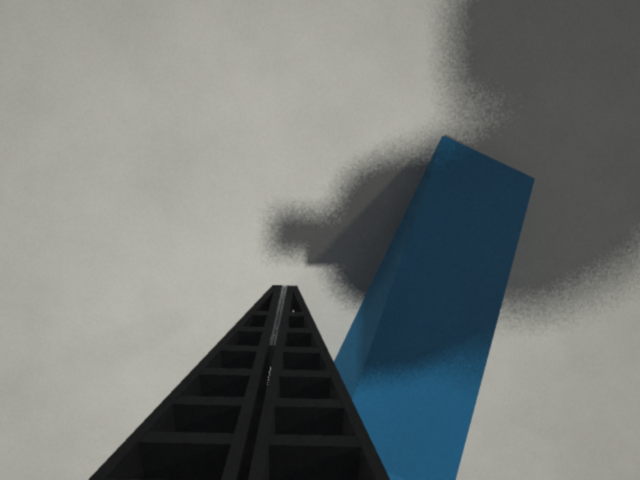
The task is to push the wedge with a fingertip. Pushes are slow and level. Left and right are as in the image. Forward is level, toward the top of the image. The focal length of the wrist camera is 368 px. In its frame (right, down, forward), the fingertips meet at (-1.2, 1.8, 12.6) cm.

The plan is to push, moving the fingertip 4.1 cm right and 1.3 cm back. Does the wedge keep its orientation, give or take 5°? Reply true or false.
true
